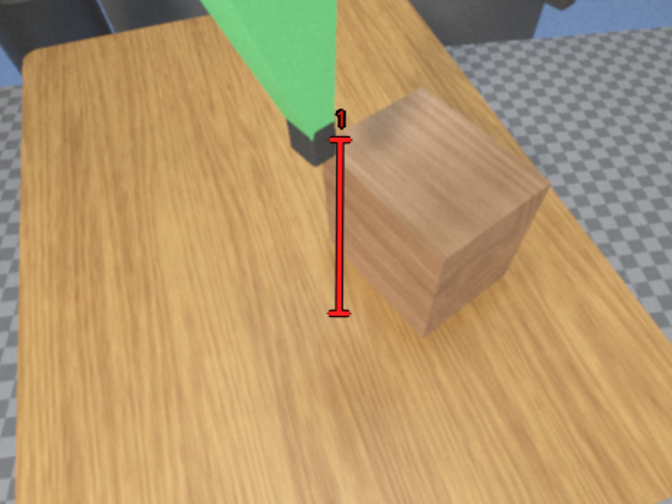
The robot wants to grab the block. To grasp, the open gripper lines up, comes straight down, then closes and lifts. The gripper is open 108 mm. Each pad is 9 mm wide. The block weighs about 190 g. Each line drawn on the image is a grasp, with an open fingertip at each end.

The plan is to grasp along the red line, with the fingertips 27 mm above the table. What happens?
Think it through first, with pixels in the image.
Open fingertips: (340, 139) and (339, 313)
Way in: clear.
The fingers overlap it by 44 mm from their tips.
They meet a corner or a slope.
That's too steep for friction to hold.
Answer: It slips out as the fingers close.
